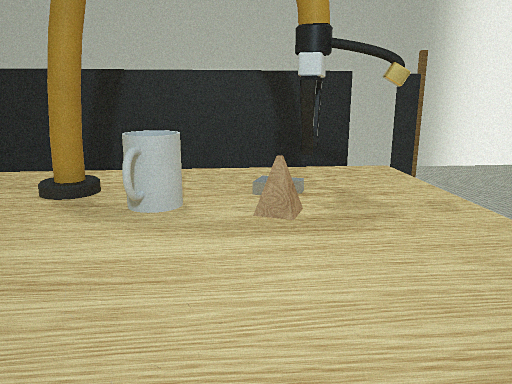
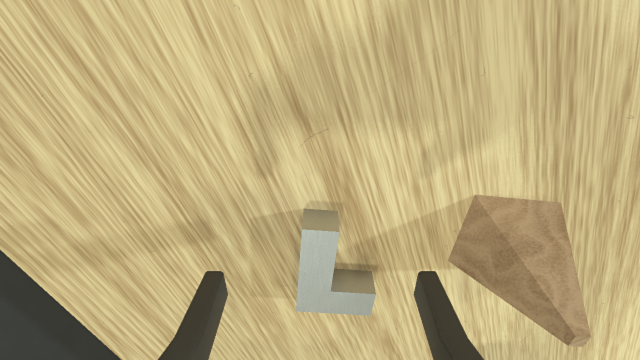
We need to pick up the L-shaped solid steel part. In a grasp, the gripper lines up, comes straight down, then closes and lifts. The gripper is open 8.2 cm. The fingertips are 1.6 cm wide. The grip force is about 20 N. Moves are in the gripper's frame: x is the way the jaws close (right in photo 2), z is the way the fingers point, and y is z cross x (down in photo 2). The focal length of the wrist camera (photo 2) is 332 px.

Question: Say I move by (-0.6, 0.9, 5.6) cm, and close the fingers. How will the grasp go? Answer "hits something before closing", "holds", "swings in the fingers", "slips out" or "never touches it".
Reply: holds

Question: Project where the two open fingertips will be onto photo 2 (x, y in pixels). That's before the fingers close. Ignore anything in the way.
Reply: (241, 221) and (379, 220)
